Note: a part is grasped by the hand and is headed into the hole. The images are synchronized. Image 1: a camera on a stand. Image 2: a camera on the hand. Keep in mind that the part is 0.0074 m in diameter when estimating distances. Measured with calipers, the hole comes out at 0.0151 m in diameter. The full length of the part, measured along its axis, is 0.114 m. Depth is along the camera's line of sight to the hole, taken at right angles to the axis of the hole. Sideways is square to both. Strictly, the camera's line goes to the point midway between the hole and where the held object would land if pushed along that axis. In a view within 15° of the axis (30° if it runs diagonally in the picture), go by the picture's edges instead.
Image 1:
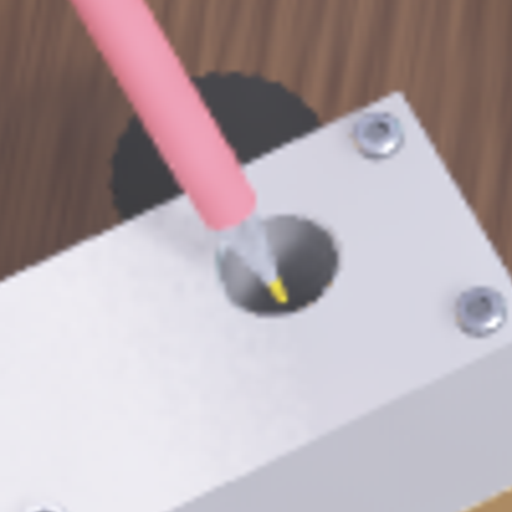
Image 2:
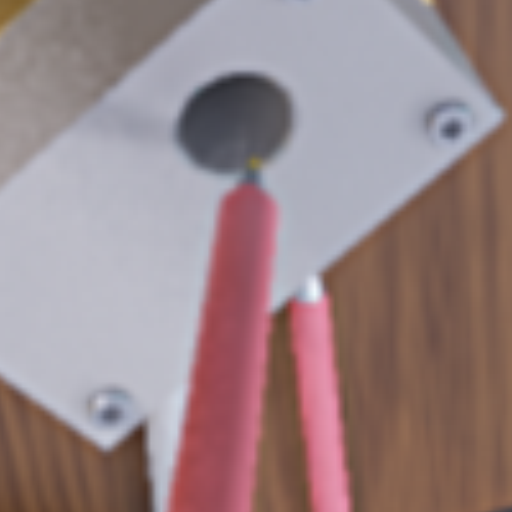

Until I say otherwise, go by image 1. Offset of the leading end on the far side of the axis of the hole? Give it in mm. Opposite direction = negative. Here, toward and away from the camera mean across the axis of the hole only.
-5.9
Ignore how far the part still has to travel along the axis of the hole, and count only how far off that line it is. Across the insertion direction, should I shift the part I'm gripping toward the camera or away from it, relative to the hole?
I should shift it away from the camera.
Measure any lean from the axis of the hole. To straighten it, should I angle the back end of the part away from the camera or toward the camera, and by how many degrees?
Toward the camera, 19 degrees
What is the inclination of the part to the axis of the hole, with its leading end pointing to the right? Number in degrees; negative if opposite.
+7
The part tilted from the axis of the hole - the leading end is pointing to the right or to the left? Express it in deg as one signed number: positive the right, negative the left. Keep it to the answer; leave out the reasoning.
+7
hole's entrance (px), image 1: (277, 262)
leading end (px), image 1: (283, 300)
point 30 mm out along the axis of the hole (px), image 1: (226, 130)
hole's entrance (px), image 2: (235, 126)
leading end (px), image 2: (255, 161)
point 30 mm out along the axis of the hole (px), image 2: (298, 267)
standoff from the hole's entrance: 0.3 mm
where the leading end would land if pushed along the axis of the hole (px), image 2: (254, 160)
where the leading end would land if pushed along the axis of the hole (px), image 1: (283, 301)
